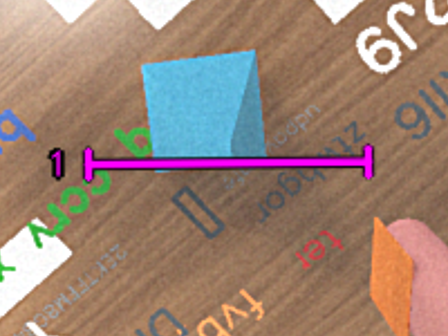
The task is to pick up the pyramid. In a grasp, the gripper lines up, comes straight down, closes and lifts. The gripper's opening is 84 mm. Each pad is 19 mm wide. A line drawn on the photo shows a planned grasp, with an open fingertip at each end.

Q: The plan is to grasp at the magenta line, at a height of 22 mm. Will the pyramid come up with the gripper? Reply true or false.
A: true
